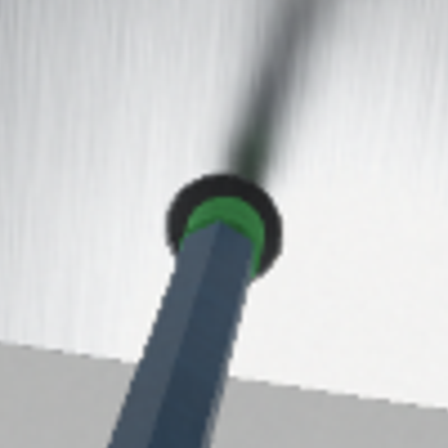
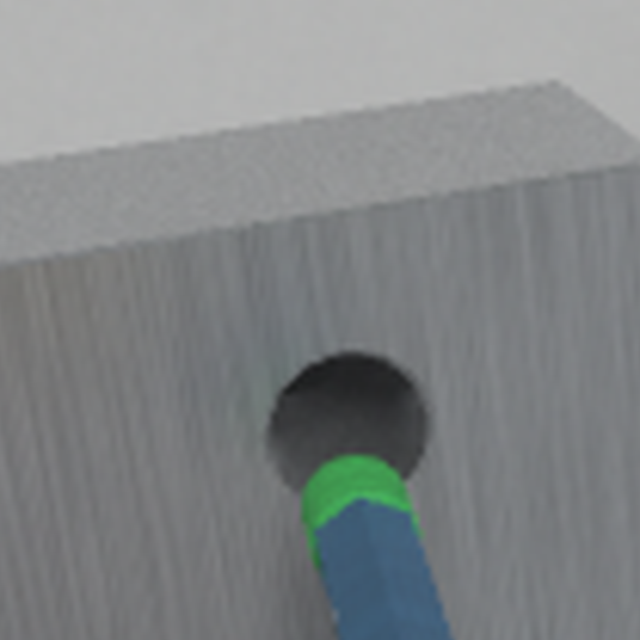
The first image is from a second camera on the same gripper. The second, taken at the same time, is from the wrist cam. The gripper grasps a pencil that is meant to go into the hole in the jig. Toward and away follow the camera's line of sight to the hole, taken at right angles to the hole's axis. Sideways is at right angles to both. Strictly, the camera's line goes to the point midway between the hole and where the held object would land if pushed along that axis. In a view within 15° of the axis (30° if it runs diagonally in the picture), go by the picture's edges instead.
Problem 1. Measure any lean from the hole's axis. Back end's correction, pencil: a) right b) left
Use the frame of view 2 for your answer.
a
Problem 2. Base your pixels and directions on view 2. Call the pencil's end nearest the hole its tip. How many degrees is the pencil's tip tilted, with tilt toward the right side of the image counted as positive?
4°
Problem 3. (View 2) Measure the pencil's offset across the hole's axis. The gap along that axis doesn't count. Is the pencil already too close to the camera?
No
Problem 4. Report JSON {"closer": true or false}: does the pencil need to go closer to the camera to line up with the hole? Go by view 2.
{"closer": true}
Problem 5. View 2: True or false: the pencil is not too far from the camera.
False
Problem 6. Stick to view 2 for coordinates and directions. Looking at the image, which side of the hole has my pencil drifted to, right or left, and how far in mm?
Left, 2.4 mm
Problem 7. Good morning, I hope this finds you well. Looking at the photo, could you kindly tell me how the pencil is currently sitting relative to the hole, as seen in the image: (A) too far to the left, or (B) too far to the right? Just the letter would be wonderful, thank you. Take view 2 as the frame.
A
